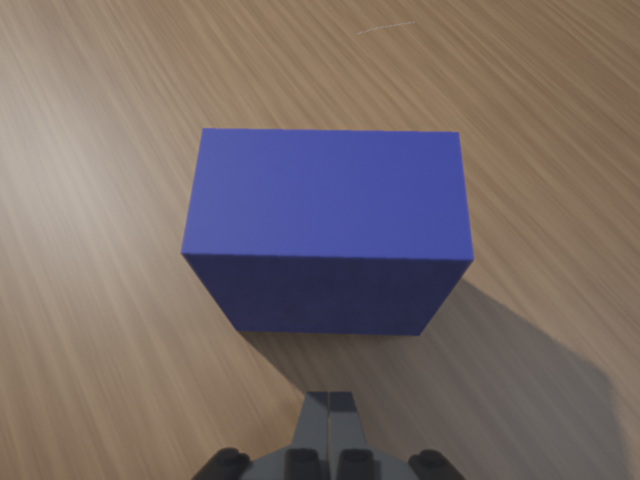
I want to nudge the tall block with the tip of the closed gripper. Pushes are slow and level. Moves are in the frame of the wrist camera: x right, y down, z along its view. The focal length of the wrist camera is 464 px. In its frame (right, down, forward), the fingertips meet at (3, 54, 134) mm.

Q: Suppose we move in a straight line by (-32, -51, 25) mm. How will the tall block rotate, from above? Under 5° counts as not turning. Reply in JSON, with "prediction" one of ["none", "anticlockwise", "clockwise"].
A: {"prediction": "clockwise"}

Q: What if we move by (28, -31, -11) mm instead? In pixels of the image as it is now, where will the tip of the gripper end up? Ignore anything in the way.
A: (436, 327)
